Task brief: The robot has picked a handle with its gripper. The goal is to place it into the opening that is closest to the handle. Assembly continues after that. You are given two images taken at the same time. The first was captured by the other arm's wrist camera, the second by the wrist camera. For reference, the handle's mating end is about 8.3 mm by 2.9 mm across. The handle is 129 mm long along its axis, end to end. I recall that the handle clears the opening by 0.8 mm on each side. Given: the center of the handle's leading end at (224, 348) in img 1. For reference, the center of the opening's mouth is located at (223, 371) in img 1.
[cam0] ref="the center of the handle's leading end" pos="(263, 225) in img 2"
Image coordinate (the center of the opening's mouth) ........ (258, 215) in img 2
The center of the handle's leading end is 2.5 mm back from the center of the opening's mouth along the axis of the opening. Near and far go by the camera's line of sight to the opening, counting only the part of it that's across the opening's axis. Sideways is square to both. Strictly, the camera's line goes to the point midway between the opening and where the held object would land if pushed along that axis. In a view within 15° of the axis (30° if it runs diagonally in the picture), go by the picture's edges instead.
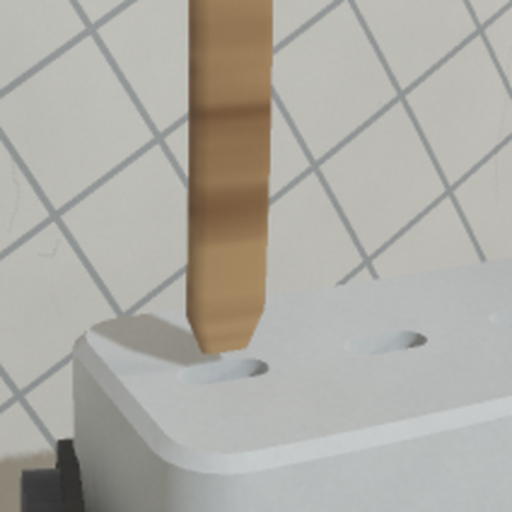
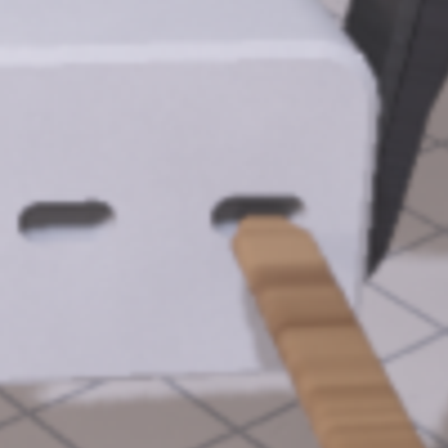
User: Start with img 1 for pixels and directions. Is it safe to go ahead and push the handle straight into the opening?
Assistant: Yes. It's lined up and straight, so guide it straight in.
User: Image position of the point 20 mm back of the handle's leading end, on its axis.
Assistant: (229, 153)
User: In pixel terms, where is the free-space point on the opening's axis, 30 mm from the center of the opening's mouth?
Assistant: (230, 74)
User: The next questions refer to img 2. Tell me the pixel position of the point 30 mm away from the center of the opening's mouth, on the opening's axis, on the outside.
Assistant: (328, 355)
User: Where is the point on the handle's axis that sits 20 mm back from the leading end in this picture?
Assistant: (309, 316)
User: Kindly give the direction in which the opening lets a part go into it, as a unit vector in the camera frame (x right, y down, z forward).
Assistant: [0.01, -0.37, 0.93]
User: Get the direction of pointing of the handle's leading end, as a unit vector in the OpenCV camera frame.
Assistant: [0.01, -0.37, 0.93]
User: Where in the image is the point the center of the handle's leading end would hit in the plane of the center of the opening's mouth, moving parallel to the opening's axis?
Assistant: (258, 215)
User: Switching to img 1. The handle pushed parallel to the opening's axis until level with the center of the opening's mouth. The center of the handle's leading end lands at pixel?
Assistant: (223, 371)
